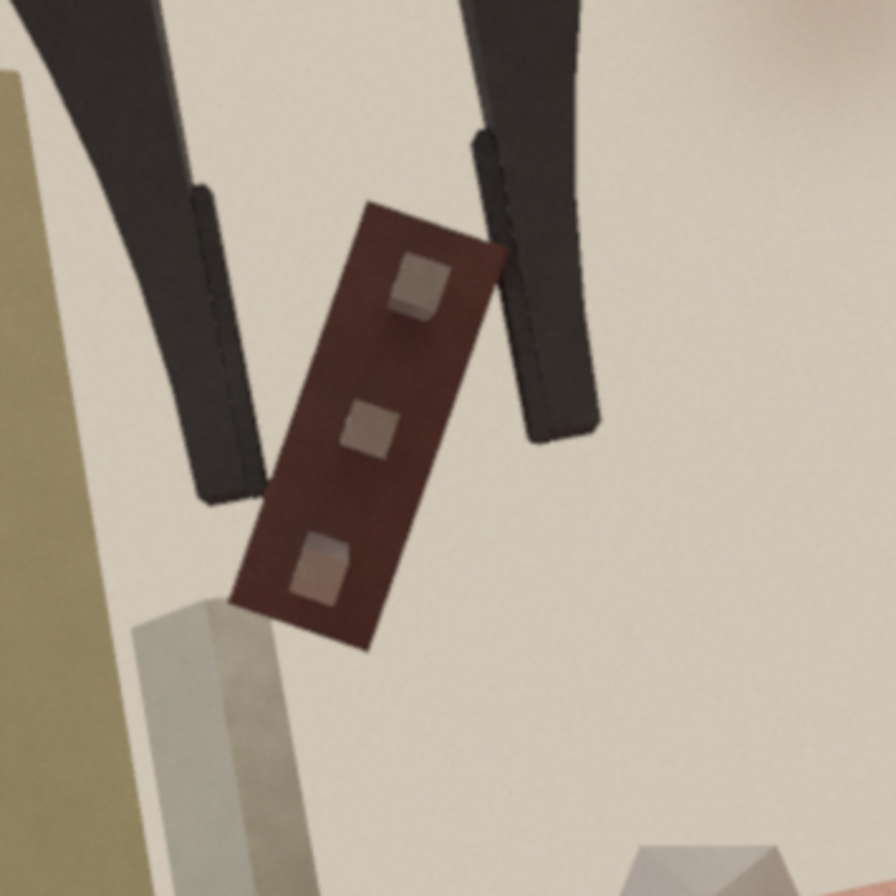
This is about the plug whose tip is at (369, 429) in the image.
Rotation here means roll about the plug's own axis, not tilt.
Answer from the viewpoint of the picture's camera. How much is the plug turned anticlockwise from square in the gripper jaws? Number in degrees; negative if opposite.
-30

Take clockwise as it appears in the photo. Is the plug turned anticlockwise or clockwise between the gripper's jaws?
Clockwise
